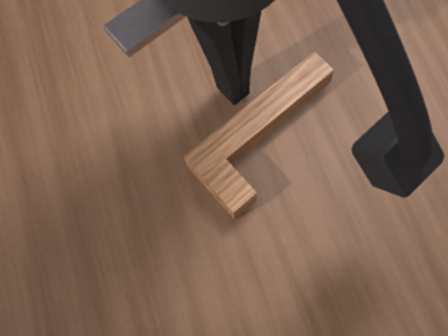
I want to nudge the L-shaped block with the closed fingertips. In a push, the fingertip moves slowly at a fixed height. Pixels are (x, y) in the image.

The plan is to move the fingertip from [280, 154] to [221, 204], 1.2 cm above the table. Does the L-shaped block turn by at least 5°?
Yes
